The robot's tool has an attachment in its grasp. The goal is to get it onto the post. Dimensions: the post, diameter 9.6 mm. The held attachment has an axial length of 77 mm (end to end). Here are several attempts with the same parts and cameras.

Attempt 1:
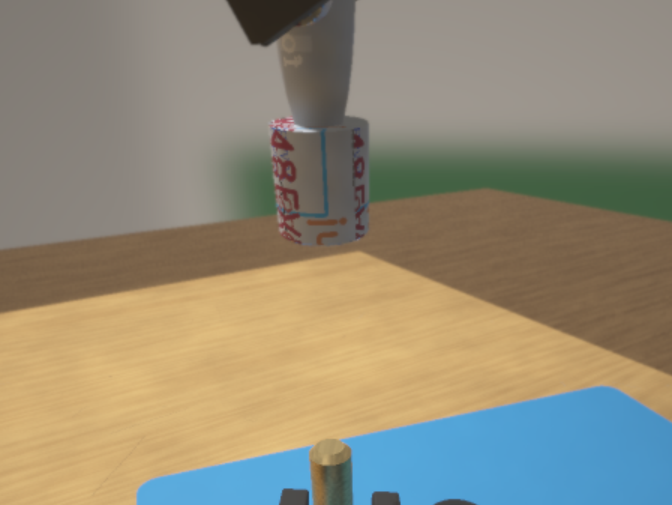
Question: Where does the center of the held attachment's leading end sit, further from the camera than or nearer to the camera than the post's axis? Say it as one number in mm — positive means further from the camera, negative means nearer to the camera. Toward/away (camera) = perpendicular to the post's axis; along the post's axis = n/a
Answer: -2
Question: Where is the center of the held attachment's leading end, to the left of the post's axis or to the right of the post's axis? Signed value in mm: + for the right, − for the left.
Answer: 1
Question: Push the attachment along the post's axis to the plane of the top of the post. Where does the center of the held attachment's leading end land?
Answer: (334, 450)
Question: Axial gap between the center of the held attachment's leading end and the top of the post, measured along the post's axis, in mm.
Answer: 46 mm

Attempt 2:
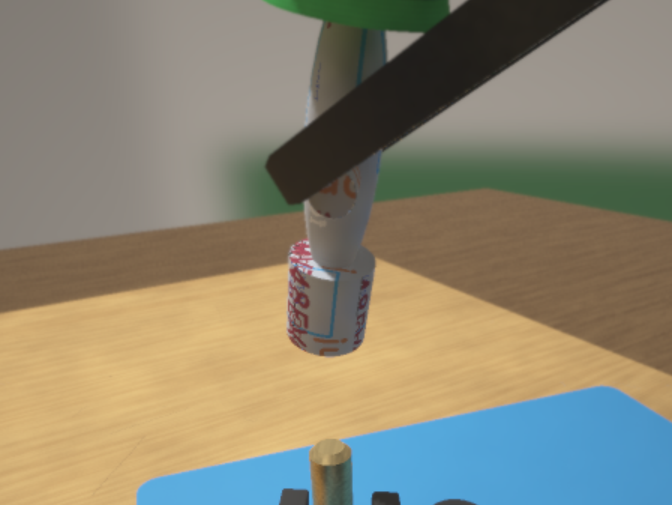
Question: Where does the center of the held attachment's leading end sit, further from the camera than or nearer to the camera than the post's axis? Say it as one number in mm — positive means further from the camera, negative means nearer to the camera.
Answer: 1
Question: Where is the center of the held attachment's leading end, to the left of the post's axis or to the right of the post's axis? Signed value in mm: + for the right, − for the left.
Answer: 0
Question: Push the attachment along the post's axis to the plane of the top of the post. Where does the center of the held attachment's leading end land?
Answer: (331, 442)
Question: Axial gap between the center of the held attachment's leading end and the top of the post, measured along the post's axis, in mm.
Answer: 26 mm

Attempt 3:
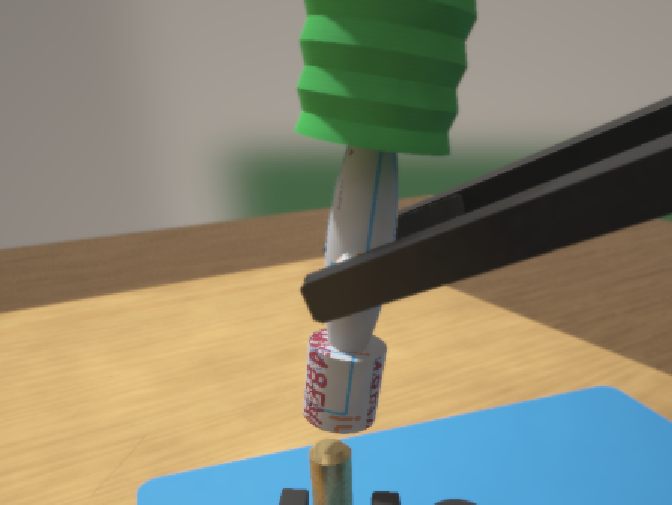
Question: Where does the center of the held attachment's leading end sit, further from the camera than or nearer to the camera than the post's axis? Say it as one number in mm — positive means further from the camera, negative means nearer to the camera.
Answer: -1
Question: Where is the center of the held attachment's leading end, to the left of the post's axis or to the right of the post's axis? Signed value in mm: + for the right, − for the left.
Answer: 2
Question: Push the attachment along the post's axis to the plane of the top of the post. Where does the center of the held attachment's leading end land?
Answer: (340, 449)
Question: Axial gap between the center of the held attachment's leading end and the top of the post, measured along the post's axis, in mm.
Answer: 9 mm
